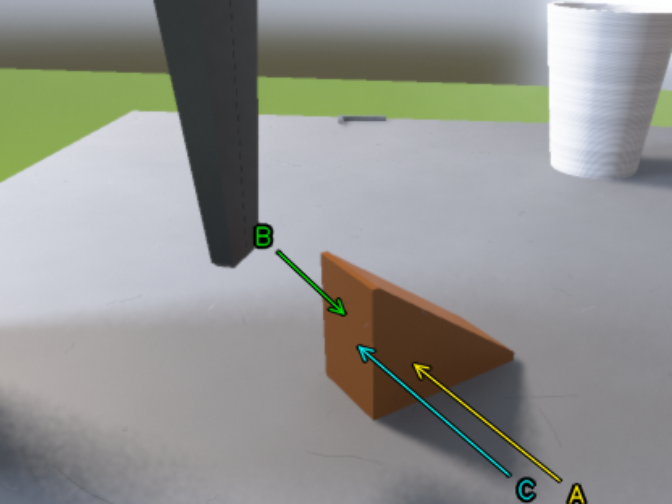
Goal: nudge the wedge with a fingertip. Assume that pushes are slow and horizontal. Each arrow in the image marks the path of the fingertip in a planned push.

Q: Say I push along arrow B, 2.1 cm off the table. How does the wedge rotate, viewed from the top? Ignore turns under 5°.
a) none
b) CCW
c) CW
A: b
